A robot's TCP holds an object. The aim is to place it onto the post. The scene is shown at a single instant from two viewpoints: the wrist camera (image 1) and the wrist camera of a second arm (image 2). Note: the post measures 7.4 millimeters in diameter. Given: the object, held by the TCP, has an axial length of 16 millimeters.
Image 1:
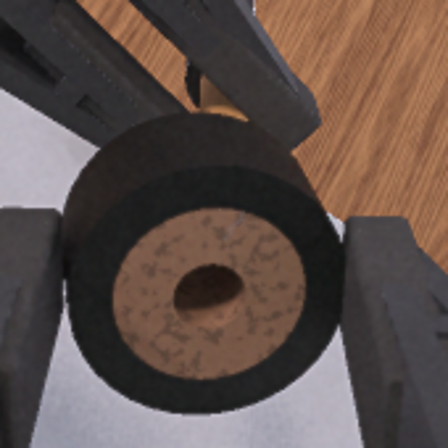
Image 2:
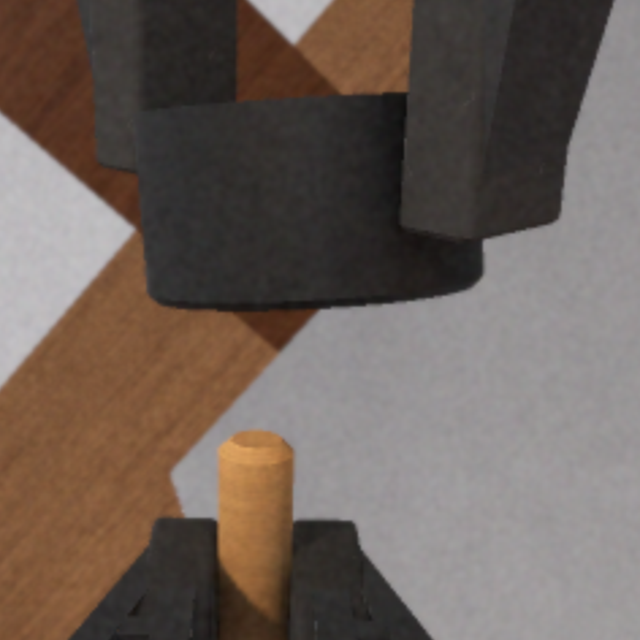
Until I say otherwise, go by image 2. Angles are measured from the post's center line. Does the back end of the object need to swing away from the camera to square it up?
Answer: No

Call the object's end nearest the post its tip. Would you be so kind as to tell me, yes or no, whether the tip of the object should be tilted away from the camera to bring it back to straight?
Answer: Yes

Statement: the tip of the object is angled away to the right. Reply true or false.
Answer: true

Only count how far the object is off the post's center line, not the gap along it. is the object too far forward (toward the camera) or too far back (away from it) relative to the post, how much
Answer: too far forward, 1.2 mm

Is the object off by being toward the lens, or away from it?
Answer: Toward the lens, 1.2 mm.

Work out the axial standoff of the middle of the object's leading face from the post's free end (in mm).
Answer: 14.7

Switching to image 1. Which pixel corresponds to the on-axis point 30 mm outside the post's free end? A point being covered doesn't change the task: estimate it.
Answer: [228, 265]

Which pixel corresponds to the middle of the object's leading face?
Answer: [188, 230]

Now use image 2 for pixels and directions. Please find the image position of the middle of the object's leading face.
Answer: [314, 291]

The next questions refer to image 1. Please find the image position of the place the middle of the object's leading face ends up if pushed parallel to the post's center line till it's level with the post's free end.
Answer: [190, 185]

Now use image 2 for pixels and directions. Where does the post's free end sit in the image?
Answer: [256, 439]

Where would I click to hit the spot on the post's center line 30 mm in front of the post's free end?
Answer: [261, 110]

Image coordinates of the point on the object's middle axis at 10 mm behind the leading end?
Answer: [309, 176]

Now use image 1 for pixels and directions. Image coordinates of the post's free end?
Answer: [226, 166]

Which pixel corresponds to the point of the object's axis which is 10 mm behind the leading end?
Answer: [201, 270]

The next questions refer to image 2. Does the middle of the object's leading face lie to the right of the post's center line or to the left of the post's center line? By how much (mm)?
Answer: 5.0 mm right

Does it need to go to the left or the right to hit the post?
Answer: left

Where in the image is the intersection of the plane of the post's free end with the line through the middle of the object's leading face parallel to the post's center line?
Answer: [309, 444]

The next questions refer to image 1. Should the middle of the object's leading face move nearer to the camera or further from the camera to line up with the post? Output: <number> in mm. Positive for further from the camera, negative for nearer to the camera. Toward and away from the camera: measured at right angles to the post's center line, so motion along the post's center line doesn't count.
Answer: -2.6

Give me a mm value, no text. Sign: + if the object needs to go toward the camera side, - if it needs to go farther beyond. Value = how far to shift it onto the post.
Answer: 2.6
